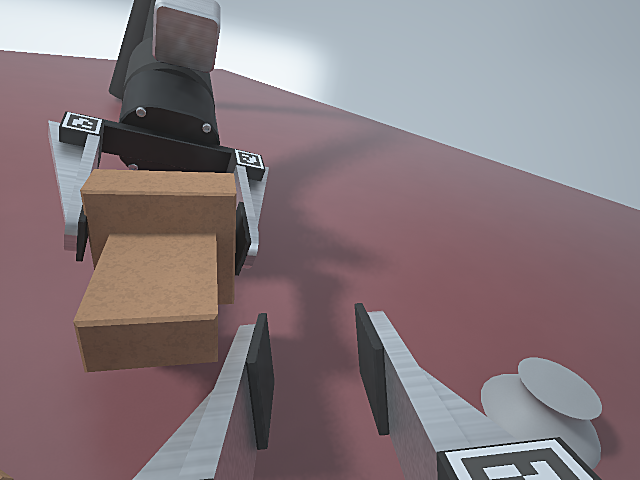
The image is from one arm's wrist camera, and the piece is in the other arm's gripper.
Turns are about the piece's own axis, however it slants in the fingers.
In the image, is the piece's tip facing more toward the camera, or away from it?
Toward
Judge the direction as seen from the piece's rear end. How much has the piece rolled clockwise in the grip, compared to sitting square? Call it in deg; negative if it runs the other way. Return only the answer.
12.4
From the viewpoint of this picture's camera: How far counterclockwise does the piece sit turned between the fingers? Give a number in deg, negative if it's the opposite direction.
12.4
